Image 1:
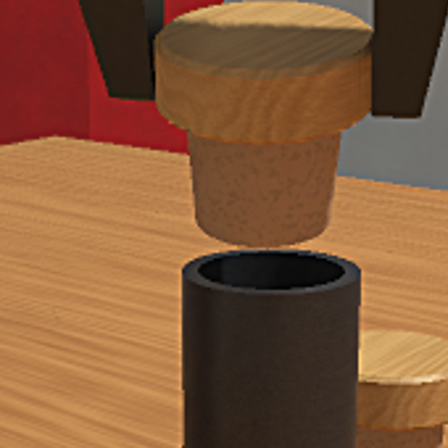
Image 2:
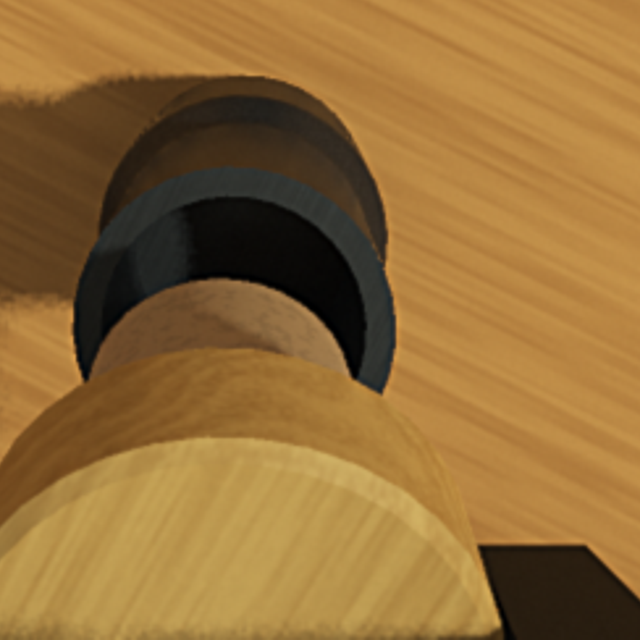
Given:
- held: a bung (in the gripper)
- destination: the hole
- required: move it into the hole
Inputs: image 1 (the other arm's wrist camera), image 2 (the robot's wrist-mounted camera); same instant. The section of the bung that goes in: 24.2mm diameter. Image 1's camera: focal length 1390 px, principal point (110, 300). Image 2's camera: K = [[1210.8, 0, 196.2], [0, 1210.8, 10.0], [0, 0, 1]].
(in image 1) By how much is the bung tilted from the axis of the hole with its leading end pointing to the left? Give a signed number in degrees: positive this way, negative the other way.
0
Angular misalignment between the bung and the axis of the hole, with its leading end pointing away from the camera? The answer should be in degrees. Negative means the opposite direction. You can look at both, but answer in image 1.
13
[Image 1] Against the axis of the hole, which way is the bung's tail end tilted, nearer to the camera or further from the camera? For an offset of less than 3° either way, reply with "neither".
nearer
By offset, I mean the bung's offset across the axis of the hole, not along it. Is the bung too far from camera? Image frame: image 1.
No
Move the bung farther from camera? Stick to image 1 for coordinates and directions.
Yes
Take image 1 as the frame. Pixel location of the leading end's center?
(263, 216)
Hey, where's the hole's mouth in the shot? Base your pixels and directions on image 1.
(270, 270)
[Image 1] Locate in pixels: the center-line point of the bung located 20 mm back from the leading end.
(264, 101)
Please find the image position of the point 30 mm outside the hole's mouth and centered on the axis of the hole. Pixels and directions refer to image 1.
(273, 90)
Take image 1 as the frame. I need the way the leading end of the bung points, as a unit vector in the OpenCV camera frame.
[0.04, 0.87, 0.49]
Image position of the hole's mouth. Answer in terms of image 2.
(233, 328)
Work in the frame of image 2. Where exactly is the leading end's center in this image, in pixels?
(219, 398)
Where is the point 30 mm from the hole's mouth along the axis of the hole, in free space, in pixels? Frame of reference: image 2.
(220, 458)
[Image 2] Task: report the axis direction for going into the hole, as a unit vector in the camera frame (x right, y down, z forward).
[0.06, -0.03, 1.00]
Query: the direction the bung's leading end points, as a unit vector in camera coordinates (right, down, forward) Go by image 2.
[0.01, -0.26, 0.97]
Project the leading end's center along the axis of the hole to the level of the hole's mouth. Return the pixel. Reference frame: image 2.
(224, 361)
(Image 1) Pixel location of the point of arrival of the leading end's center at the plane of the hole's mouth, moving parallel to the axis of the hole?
(262, 274)
